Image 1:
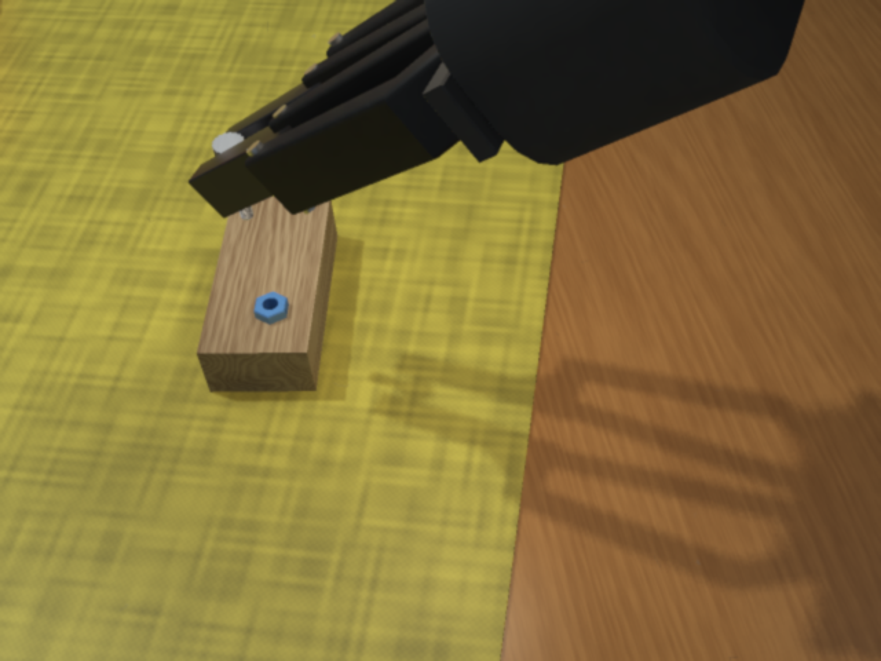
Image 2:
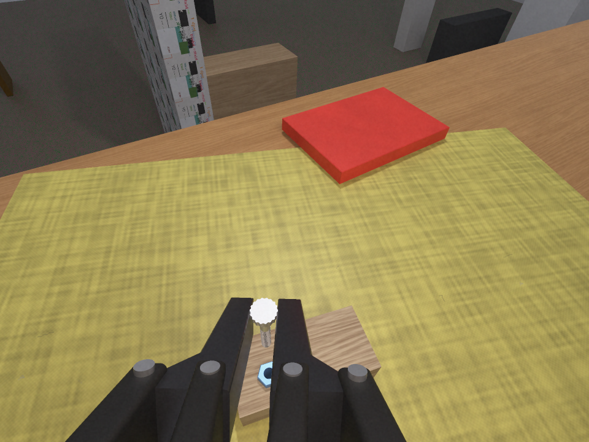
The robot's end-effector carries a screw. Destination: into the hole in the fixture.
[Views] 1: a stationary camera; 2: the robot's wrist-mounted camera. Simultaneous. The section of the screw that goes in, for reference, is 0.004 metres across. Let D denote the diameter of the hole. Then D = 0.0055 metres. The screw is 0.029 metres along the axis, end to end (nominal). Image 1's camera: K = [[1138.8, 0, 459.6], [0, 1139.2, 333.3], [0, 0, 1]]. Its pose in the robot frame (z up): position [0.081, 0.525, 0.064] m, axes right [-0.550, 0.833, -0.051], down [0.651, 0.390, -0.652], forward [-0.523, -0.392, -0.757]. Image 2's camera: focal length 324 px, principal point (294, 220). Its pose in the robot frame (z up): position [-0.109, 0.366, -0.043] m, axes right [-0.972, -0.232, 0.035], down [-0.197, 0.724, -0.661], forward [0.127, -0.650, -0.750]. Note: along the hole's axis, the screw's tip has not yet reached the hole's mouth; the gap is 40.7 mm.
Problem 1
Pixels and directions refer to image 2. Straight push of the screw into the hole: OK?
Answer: Yes. It's lined up and straight, so slide it straight in.
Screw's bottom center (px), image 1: (247, 216)
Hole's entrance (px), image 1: (270, 303)
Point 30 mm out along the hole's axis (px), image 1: (253, 240)
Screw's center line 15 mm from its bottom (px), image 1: (237, 179)
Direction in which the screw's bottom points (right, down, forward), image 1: [0.05, 0.65, 0.76]
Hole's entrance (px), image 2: (269, 373)
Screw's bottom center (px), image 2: (266, 342)
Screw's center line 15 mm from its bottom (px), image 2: (265, 327)
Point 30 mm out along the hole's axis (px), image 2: (267, 351)
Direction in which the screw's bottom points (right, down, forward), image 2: [-0.04, 0.66, 0.75]
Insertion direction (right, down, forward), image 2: [-0.04, 0.66, 0.75]
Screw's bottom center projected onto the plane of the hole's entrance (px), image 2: (268, 373)
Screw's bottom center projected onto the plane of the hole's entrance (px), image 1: (270, 304)
